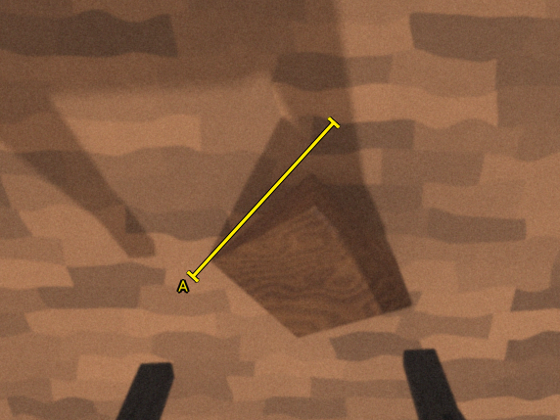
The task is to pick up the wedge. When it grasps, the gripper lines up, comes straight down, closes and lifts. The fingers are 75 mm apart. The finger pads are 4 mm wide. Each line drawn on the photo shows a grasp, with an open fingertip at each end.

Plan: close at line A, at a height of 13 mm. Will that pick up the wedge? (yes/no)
no
